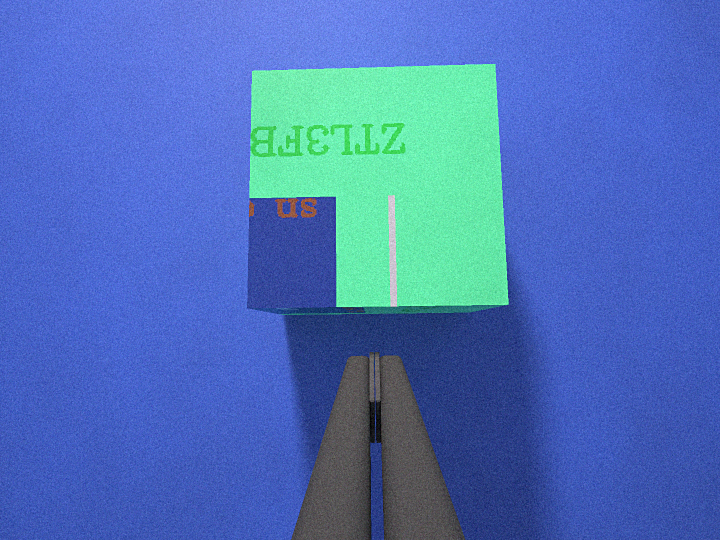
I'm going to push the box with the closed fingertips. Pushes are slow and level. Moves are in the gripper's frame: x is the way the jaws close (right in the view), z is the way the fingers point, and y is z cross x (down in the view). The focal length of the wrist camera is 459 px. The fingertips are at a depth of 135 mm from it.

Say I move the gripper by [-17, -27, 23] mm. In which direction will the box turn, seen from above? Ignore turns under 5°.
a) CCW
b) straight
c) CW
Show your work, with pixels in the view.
The push goes from [374, 372] to [317, 254].
In the view, it goes mostly up.
The center of mass is at [374, 206]. Projected to the push's height, it's at [374, 196].
The push's line passes left of the center of mass.
Pushing up, left of the center of mass, turns it clockwise.
Answer: c
